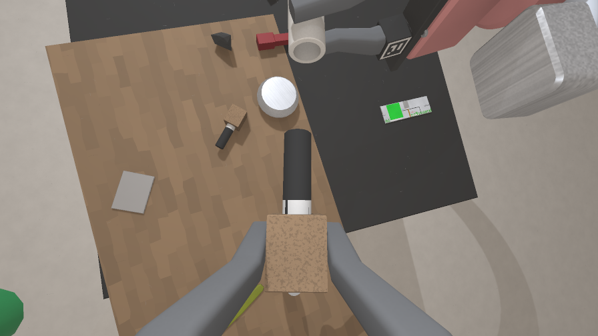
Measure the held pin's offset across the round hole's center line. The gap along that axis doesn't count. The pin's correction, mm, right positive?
6 mm

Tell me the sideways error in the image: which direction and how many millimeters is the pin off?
Left, 6 mm

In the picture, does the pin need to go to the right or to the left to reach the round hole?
It needs to go to the right.

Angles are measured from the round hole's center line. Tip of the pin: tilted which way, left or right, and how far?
2° to the right

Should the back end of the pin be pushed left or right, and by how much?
Right, 2°

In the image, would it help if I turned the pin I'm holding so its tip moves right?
No

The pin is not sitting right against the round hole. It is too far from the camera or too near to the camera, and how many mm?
Too far from the camera, by 2 mm.

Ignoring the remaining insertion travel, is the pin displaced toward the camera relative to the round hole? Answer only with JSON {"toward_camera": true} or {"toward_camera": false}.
{"toward_camera": false}
